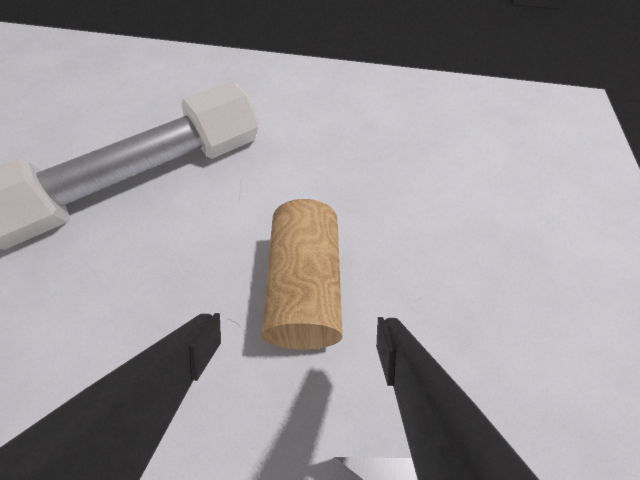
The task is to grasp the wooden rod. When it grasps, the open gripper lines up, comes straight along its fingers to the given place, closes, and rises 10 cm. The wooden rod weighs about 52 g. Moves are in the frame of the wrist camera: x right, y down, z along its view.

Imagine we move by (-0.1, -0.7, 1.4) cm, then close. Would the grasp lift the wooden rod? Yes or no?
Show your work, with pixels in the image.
Open fingertips: (226, 303) and (368, 306)
Their height above the table: 4.3 cm
Way in: clear.
The fingers overlap it by 0.1 cm from their tips.
They meet a corner or a slope.
That's too steep for friction to hold.
Answer: No
